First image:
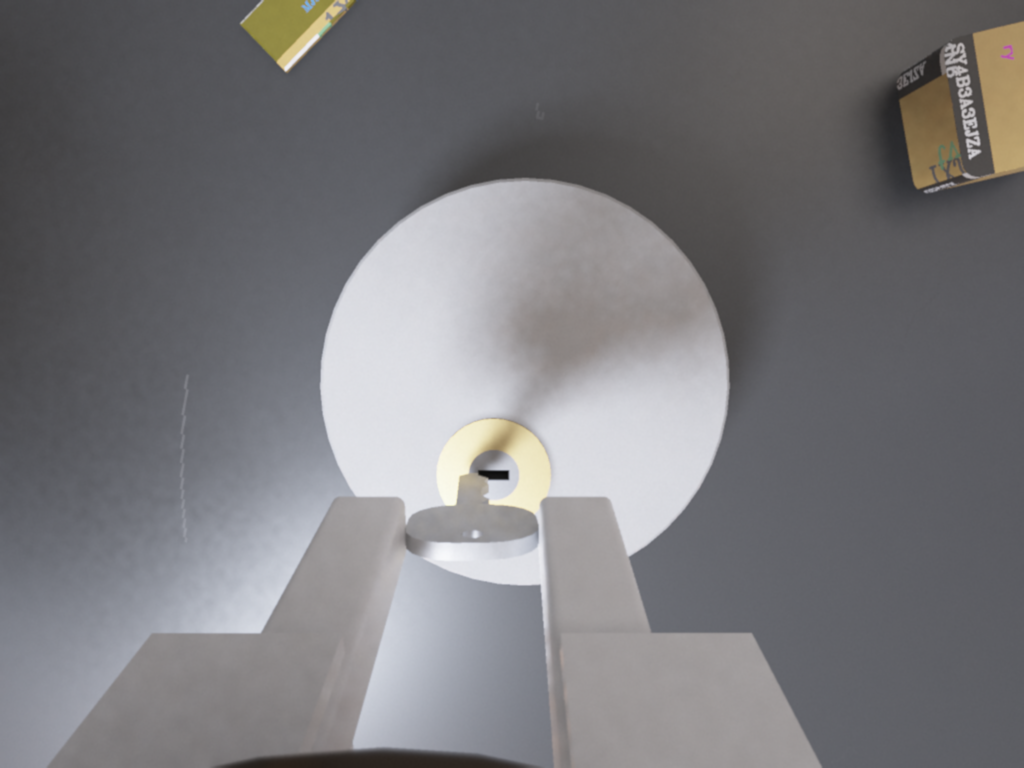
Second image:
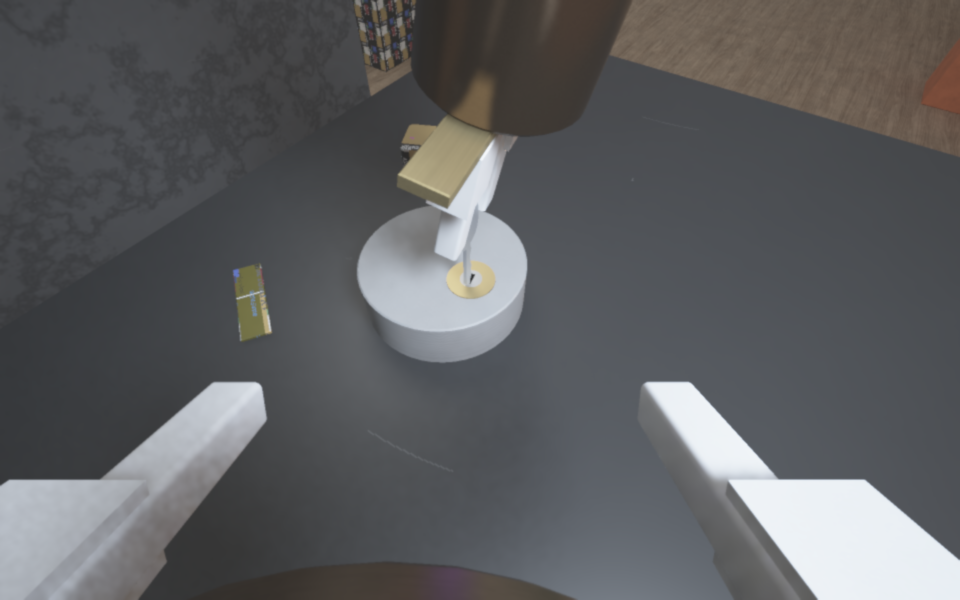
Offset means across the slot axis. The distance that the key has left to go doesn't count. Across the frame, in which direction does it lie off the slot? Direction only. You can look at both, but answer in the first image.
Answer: left
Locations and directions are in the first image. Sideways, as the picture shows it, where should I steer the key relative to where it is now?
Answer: Further right
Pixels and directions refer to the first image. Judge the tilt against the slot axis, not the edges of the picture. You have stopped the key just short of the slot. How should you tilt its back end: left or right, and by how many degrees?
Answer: Left, 3°
